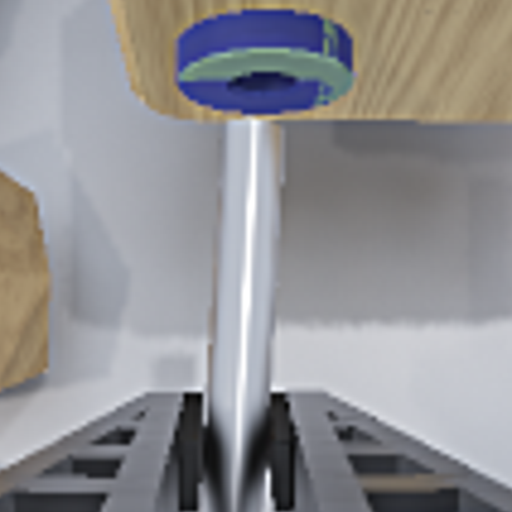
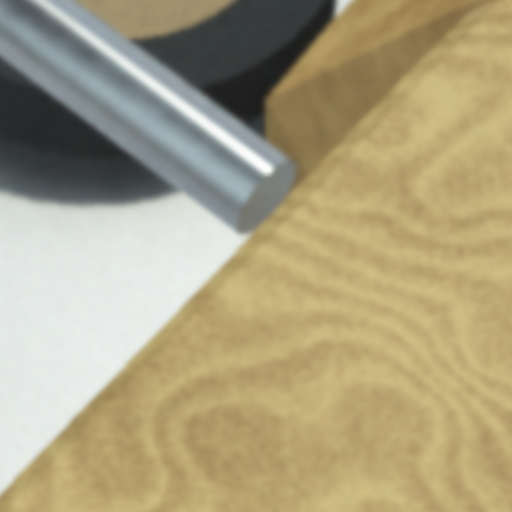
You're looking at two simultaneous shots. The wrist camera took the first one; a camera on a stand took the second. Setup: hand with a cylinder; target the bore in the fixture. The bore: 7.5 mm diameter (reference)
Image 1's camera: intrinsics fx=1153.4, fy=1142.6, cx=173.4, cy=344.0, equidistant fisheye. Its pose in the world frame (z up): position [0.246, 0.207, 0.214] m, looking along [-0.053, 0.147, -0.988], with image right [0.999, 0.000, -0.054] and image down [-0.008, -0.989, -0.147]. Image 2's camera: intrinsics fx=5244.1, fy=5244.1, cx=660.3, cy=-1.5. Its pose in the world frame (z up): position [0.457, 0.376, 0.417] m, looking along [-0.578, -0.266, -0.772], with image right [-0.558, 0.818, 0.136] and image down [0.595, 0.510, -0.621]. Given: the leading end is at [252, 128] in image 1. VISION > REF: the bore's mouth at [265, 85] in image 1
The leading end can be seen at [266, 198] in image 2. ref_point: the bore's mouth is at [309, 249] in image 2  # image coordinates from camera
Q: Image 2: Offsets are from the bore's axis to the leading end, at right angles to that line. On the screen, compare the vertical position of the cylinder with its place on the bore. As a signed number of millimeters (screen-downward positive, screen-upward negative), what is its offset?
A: -1.5 mm

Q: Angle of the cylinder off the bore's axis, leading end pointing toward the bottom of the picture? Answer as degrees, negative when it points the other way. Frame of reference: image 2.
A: 3.4

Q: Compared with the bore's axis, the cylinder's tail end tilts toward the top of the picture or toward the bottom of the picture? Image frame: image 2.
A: up

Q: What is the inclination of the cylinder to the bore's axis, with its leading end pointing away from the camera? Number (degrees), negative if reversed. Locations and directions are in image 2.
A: -1.5
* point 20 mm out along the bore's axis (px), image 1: [268, 253]
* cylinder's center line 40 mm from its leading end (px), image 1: [233, 481]
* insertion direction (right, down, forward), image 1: [0.00, -0.99, 0.15]
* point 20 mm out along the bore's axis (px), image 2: [104, 115]
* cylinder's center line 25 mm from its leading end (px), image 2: [25, 19]
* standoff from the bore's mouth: 5.4 mm
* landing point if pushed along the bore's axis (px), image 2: [322, 234]
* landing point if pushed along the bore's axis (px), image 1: [251, 85]
